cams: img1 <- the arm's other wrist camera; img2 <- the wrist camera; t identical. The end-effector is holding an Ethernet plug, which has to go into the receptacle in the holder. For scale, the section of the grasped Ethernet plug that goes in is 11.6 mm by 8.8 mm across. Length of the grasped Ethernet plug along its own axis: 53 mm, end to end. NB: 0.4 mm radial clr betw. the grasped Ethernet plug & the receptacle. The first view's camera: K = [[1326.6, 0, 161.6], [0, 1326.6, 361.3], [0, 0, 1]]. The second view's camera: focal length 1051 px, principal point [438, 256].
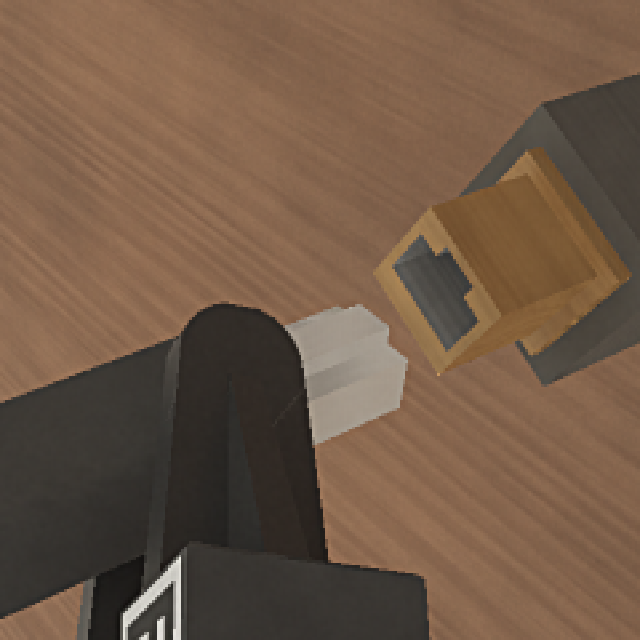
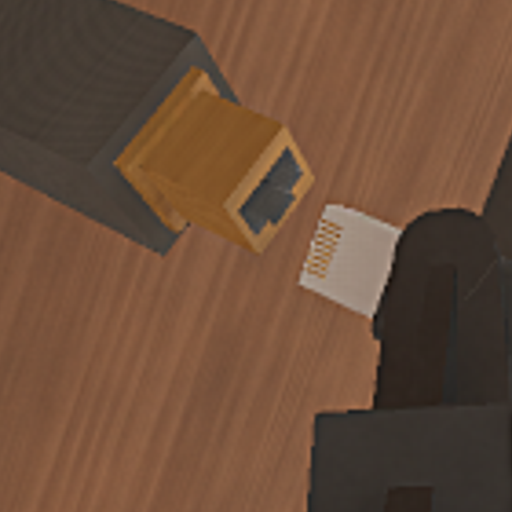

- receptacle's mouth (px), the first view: [434, 293]
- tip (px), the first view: [370, 355]
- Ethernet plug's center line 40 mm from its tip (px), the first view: [55, 486]
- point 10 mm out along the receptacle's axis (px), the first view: [370, 317]
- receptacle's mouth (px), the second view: [271, 191]
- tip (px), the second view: [324, 245]
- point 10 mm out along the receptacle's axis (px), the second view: [325, 216]
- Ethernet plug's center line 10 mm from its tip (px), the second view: [381, 270]
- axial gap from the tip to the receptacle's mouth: 12.7 mm
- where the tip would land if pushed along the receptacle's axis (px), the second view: [255, 212]
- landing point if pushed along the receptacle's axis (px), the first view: [452, 322]

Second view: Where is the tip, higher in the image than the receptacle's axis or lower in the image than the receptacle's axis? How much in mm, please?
lower, 3.7 mm

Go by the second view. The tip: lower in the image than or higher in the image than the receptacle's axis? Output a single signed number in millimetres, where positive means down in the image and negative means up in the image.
3.7

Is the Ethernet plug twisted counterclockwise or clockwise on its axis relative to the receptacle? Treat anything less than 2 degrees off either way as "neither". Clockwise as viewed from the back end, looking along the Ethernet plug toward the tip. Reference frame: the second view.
counterclockwise

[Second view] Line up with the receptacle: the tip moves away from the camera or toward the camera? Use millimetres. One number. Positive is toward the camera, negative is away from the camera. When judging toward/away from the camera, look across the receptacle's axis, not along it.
-1.5

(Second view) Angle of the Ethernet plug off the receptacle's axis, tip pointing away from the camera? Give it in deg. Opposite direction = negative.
2
